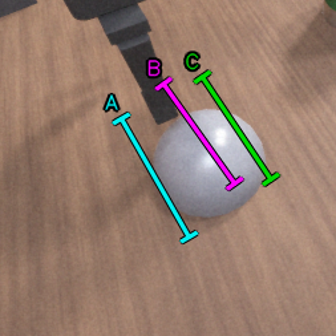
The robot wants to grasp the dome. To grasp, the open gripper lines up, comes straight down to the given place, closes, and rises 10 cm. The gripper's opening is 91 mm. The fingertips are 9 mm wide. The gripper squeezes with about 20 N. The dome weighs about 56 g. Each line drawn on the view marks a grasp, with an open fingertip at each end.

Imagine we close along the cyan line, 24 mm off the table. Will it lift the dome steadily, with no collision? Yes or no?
No
